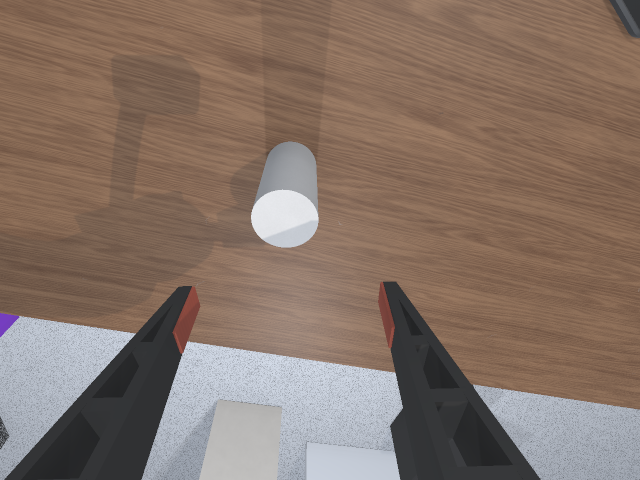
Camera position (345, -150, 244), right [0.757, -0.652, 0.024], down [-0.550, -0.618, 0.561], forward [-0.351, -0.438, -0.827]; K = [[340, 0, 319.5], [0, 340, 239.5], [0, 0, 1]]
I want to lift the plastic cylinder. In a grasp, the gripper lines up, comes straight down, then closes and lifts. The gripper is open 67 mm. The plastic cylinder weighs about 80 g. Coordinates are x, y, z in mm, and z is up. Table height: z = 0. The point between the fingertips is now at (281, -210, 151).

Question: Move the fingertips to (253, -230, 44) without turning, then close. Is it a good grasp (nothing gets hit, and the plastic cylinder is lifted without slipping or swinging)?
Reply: No.

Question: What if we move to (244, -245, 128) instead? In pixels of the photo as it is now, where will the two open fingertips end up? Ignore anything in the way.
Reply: (220, 336) and (351, 333)

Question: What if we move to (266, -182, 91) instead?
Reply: (167, 195) and (303, 193)

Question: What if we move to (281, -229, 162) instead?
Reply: (232, 345) and (413, 340)

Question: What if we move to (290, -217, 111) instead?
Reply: (246, 235) and (389, 232)
